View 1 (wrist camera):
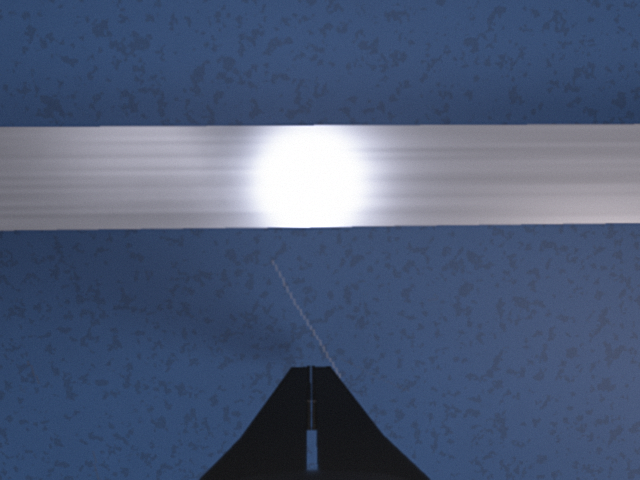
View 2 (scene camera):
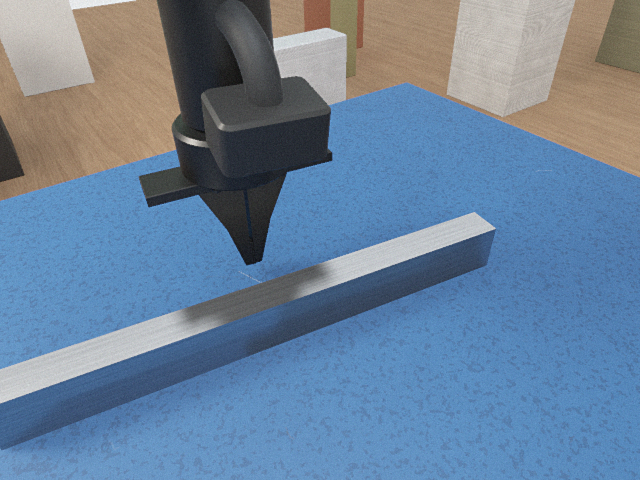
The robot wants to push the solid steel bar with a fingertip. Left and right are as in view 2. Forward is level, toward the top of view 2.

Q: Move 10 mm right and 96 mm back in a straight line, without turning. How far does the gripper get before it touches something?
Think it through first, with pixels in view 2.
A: Path of the gripper's tip: (252, 260) to (250, 397)
Height above the table: 9 mm to 9 mm
After 40 mm, a finger hits the solid steel bar at (235, 291).
Answer: About 40 mm
